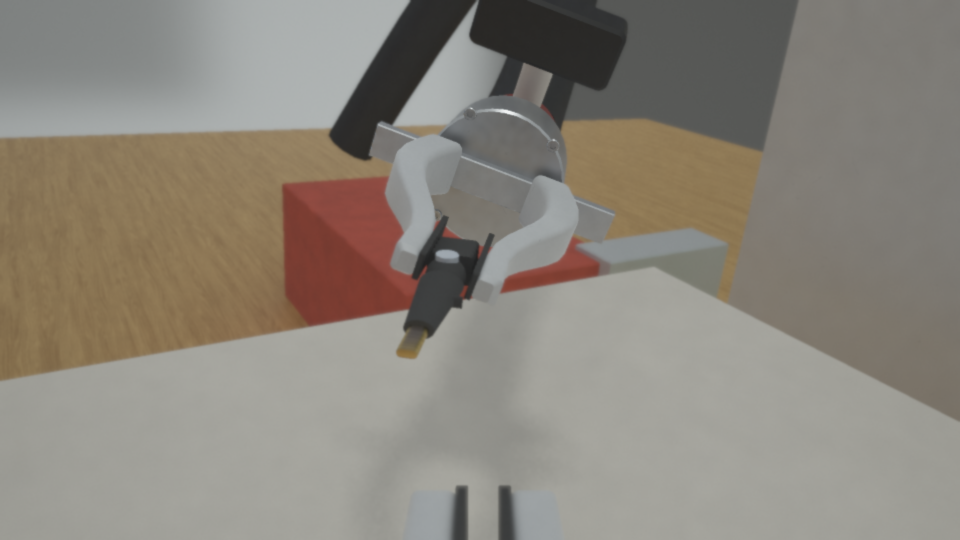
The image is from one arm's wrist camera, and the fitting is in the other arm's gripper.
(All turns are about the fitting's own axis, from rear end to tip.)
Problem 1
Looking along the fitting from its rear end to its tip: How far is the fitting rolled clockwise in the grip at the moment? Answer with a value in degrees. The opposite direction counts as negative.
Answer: 14.7
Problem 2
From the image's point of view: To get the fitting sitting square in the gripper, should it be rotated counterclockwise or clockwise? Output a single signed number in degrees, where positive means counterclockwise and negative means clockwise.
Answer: -14.7
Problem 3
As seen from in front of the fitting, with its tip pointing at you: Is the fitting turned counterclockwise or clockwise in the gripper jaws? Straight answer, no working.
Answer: counterclockwise
